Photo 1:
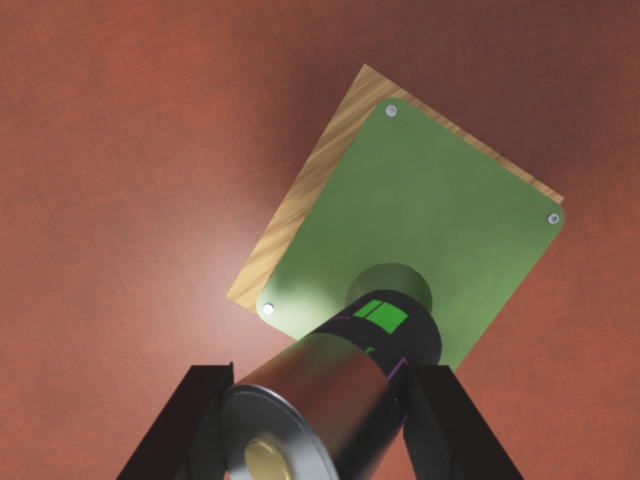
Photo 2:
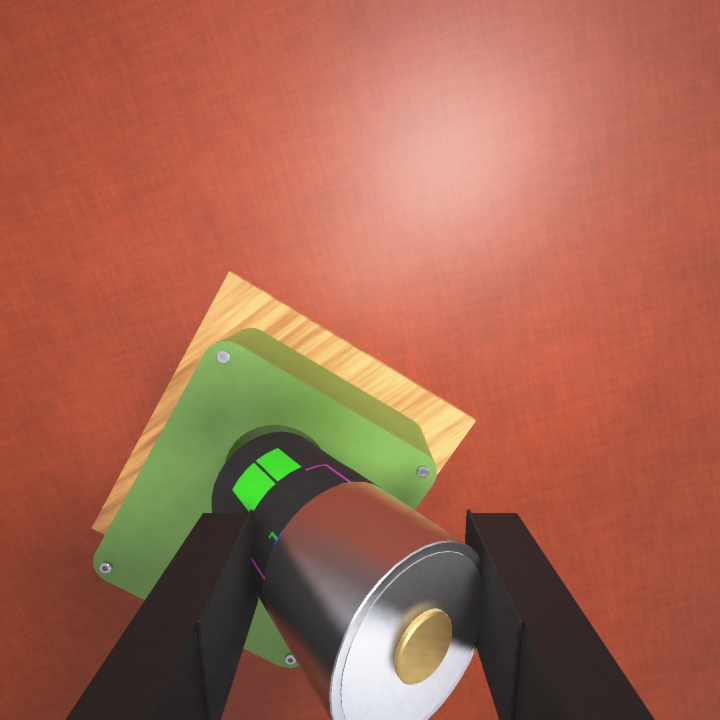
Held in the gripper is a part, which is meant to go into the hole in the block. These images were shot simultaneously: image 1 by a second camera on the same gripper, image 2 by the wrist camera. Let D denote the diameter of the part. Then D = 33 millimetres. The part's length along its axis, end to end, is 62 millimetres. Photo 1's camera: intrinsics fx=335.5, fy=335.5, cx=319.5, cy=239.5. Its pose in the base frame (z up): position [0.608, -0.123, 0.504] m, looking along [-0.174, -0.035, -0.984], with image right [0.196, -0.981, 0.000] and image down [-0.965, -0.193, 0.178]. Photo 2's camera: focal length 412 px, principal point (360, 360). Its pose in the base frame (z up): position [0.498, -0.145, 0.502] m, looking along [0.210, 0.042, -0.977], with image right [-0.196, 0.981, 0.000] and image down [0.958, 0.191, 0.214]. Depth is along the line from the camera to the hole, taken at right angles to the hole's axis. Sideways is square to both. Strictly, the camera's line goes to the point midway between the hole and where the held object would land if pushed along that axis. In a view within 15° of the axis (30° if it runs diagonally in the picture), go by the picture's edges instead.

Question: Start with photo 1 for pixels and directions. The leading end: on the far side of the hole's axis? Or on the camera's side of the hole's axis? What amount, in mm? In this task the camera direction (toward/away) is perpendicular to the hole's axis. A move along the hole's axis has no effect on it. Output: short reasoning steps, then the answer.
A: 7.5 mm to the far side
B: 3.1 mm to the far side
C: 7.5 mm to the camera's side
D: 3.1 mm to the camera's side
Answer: Photo 1: leading end at (392, 335), hole at (388, 305)
Photo 2: leading end at (271, 488), hole at (277, 474)
Let g be the gap along the axis, d the offset away from photo 1's camera, and s the offset to the right in photo 1
s ≈ -3.8 mm
In photo 1 it looks 9.4 mm out along the axis: 0.41 g + 0.91 d + 0.03 s = 9.4
In photo 2 it looks 4.0 mm out along the axis: 0.5 g - 0.56 d + 0.66 s = 4.0
Solving: g = 16.4 mm, d = 3.1 mm
Final answer: B

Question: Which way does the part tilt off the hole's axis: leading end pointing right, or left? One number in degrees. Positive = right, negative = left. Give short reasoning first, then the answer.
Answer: Leading end at (392, 335)
50 mm back along its center line: (303, 429)
If it were straight, that would be at (447, 454)
The difference has a component of 123.5 px left
At about 4.79 px/mm, that's 123.5 / 4.79 = 25.8 mm
Its rear end leans asin(25.8 / 50) = 31° that way, so its leading end points right
Final answer: 31
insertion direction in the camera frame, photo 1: [0.00, -0.18, 0.98]
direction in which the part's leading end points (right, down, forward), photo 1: [0.56, -0.18, 0.81]
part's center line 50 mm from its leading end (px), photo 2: (379, 600)
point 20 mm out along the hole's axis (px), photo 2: (262, 510)
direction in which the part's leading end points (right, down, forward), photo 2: [-0.56, -0.14, 0.82]
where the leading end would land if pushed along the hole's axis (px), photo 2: (282, 461)
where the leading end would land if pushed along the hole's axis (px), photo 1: (383, 316)
